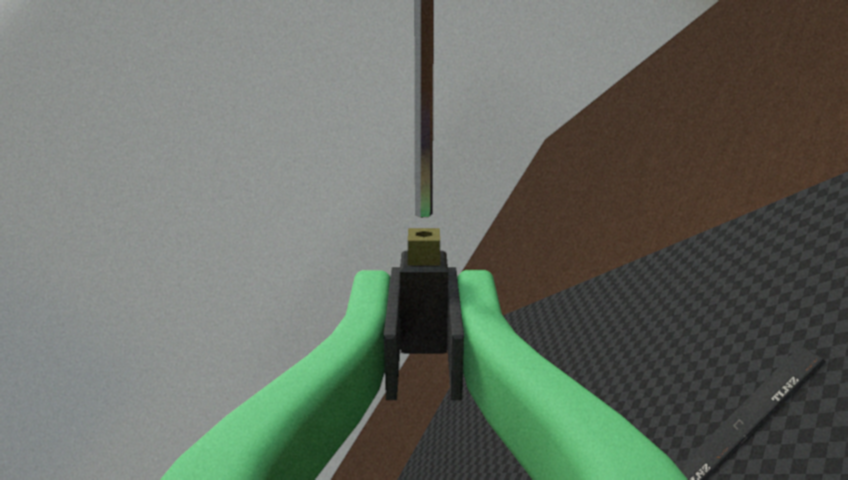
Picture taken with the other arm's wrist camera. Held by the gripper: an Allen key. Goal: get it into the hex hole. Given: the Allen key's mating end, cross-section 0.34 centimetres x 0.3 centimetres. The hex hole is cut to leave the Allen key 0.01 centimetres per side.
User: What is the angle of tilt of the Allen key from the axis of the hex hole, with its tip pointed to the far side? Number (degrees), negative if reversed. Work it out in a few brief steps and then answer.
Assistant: If it were straight, the Allen key would be seen about 72° from end-on
It's seen about 73° from end-on
Its rear end leans 73 - 72 = 1° to the far side, so its tip points to the near side
Answer: -1

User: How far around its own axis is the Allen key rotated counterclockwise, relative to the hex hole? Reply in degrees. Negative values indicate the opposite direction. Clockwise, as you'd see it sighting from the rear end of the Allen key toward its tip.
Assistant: -20

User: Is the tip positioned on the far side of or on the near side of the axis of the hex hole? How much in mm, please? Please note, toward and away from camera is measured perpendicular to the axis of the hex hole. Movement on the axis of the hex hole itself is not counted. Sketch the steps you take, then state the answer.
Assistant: Tip at x=423, y=215, hex hole at x=424, y=234
Gap along the axis ≈ 4.2 mm
Pushed straight in, it lands at x=423, y=236
Its miss has a component of 2.4 px to the near side
Scale that way ≈ 1.81 px/mm
Offset = 2.4 / 1.81 = 1.3 mm
Answer: 1.3 mm to the near side

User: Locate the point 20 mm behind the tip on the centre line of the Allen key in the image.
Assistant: x=424, y=107

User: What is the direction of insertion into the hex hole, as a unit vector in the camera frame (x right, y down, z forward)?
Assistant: [0.00, 0.94, 0.35]

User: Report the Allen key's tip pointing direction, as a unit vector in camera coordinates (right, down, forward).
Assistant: [0.00, 0.95, 0.32]

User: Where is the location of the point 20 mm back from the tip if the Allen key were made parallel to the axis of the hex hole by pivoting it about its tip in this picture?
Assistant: x=423, y=108

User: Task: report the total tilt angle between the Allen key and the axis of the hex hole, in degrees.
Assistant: 2
